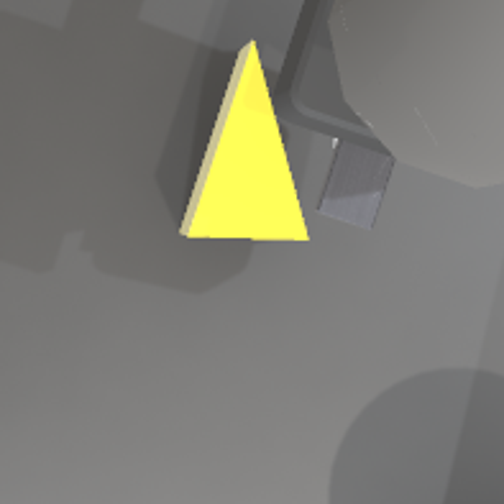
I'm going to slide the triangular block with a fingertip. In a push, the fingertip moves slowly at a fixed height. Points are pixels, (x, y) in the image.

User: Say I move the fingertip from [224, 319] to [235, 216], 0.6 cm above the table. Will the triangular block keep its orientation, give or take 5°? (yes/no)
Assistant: yes
